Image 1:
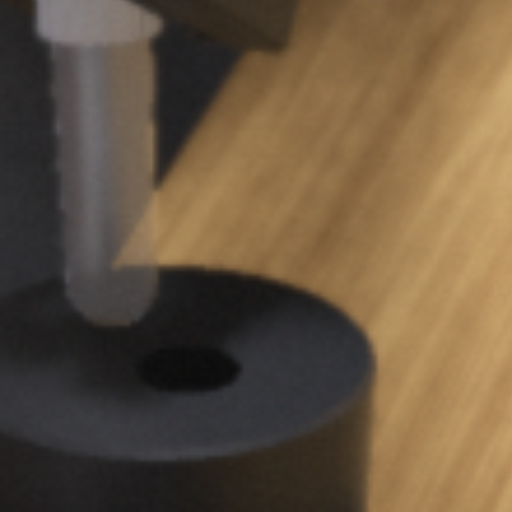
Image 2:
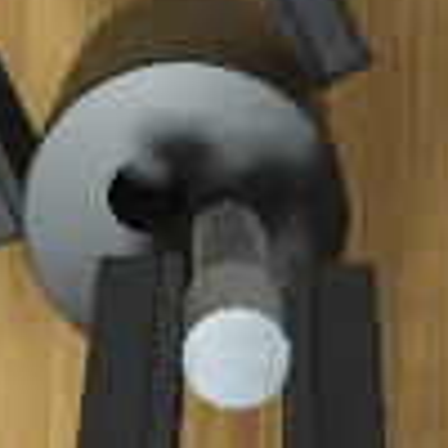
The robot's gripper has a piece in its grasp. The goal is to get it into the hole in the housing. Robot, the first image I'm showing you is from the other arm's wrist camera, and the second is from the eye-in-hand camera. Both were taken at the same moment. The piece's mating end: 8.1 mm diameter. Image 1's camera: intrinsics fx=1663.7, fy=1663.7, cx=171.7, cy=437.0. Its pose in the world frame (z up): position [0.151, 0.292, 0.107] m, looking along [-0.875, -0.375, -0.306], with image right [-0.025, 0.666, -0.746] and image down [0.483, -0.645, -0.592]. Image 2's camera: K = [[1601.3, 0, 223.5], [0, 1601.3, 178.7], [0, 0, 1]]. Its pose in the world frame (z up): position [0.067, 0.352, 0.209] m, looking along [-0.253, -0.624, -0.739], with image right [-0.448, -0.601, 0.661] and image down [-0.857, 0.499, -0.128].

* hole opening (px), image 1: [188, 369]
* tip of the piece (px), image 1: [114, 321]
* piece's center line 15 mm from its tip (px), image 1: [106, 161]
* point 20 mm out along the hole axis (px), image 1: [187, 147]
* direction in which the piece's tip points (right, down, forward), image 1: [0.03, 0.88, 0.47]
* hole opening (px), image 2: [147, 196]
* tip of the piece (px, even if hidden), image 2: [227, 227]
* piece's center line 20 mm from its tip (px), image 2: [231, 287]
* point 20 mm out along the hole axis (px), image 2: [137, 253]
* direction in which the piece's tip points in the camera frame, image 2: [-0.02, -0.28, 0.96]
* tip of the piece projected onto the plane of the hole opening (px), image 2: [227, 224]
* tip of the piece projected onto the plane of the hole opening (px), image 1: [114, 333]
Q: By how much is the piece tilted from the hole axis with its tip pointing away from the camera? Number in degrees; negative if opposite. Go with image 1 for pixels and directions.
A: -1
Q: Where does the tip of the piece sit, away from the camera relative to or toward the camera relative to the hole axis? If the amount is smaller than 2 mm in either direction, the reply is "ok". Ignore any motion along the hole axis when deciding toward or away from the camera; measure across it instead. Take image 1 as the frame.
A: away
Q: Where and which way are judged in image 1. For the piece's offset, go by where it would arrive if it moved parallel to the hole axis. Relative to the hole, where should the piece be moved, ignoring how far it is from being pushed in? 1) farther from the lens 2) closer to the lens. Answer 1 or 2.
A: 2
